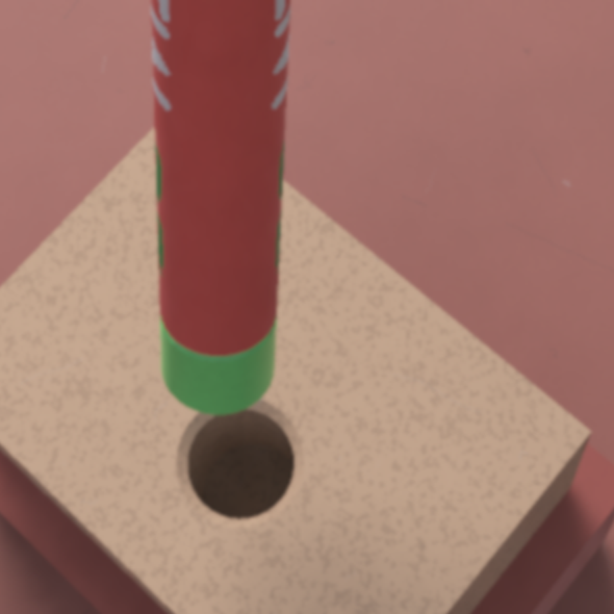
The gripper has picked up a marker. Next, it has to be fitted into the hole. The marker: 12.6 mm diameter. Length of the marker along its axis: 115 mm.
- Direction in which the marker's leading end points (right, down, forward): [-0.01, 0.76, 0.65]
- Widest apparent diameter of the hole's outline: 111 px
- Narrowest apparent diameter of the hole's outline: 107 px
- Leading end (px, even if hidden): (217, 371)
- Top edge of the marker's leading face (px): (217, 331)
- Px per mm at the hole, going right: 8.1
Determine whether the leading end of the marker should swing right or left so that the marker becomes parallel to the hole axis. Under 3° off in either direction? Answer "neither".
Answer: Right
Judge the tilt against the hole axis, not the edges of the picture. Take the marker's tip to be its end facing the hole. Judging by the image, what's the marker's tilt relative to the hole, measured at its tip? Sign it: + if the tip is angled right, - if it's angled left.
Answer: -5.5°
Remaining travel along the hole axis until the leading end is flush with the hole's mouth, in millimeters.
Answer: Hard to tell when looking along the axis: roughly 16 to 40 mm. A side view would help.
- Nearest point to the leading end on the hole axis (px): (217, 405)
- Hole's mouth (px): (239, 461)
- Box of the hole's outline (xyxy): [186, 406, 293, 517]
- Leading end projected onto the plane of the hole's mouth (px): (239, 429)
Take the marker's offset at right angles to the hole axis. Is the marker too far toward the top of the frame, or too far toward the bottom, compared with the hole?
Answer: Too far toward the top
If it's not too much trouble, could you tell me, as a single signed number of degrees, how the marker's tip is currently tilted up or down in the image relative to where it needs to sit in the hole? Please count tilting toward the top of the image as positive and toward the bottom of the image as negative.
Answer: -20.1°
